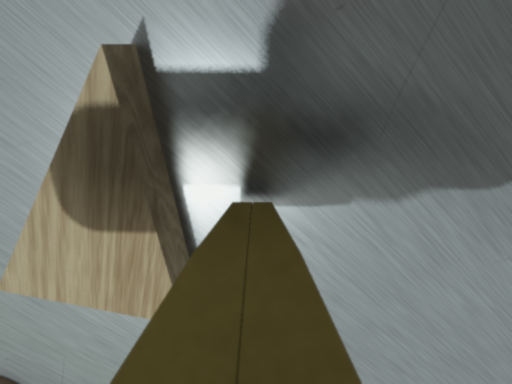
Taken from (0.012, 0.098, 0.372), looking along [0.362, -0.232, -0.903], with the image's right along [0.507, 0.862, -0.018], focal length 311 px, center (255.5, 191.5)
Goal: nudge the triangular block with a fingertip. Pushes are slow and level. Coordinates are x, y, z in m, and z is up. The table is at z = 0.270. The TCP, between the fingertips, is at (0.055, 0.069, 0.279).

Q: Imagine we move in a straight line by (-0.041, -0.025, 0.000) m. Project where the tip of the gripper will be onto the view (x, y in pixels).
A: (116, 145)

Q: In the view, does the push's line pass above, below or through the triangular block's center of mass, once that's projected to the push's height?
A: Above it

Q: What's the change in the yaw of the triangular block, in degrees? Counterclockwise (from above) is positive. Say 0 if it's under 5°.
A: 28

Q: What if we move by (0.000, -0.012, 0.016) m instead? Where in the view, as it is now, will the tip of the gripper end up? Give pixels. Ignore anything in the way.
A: (215, 253)

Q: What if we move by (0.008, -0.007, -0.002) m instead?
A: (248, 234)

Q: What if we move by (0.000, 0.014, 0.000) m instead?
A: (289, 191)
